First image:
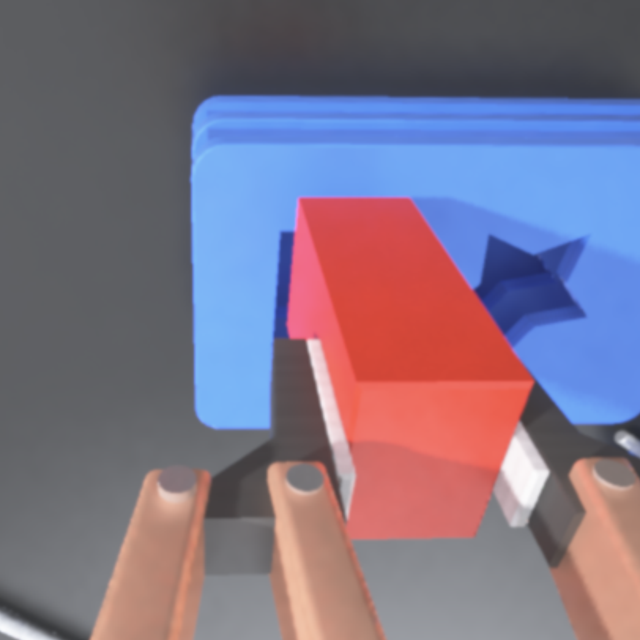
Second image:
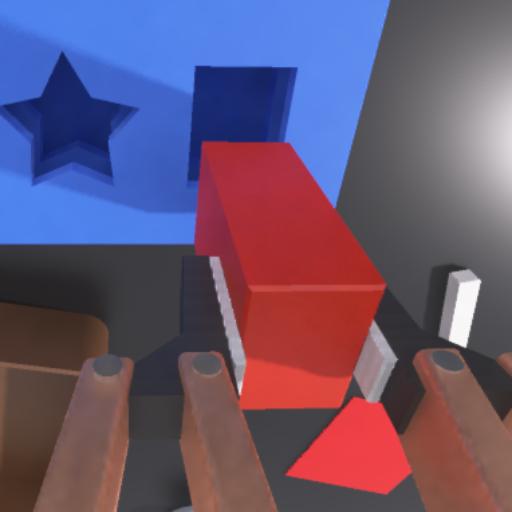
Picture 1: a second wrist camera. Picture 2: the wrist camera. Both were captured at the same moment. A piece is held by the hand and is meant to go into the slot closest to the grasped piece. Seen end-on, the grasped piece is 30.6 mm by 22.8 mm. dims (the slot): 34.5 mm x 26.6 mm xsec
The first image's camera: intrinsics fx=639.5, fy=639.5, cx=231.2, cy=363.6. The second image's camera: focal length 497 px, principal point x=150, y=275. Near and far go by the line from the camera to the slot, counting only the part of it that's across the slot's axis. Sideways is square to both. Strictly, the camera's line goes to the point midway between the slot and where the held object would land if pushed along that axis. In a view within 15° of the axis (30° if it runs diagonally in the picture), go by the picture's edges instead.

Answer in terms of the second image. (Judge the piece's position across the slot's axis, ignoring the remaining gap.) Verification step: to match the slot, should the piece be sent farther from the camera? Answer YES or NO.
NO
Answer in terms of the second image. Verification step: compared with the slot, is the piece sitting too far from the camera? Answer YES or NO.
YES
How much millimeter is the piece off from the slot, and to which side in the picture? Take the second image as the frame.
7 mm to the left
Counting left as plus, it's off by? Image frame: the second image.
7 mm
